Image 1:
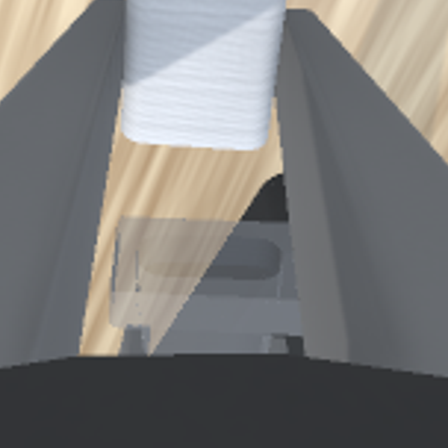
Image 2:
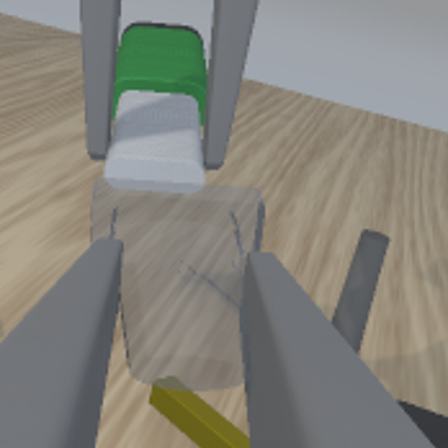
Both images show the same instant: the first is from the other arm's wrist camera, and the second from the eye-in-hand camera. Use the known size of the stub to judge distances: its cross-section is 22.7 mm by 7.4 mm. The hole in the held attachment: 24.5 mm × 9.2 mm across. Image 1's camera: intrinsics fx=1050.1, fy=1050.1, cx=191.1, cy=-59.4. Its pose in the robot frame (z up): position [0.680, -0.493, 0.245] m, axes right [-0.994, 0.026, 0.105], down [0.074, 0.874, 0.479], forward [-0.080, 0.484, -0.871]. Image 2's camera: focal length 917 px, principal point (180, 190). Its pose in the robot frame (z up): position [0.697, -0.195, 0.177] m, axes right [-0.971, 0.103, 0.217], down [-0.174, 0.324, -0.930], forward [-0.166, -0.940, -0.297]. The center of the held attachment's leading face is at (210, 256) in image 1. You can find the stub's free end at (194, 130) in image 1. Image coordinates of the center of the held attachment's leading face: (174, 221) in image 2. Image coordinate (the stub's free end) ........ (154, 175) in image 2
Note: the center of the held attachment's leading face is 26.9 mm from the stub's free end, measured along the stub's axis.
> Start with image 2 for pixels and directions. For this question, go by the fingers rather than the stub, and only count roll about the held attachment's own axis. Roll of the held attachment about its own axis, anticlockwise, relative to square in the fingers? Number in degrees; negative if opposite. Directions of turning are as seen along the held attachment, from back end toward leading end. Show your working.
Across its leading end, its midline runs from (92, 216) to (255, 227)
Square in the fingers, that would run from (92, 216) to (255, 227)
So it's rolled about 0°
Answer: 0
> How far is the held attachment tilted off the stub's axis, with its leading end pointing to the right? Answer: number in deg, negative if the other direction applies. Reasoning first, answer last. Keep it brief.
Leading end at (174, 221)
50 mm back along its center line: (187, 358)
If it were straight, that would be at (174, 355)
The difference has a component of 13.2 px to the right
At about 6.89 px/mm, that's 13.2 / 6.89 = 1.9 mm
Its back end leans asin(1.9 / 50) = 2° that way, so its leading end points to the left
Answer: -2
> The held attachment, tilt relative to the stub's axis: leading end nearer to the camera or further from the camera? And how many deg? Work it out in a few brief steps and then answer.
Leading end at (174, 221)
50 mm back along its center line: (187, 358)
If it were straight, that would be at (174, 355)
The difference has a component of 2.9 px further from the camera
At about 6.0 px/mm, that's 2.9 / 6.0 = 0.5 mm
Its back end leans asin(0.5 / 50) = 1° that way, so its leading end points nearer to the camera
Answer: Nearer, 1°
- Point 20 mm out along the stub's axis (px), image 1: (186, 222)
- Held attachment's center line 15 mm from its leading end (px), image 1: (207, 315)
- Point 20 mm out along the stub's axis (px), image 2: (152, 209)
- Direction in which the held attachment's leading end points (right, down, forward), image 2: [-0.04, -0.37, 0.93]
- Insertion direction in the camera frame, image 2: [-0.01, -0.36, 0.93]
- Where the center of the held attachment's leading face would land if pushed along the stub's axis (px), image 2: (174, 175)
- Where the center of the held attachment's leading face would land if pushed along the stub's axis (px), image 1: (223, 134)
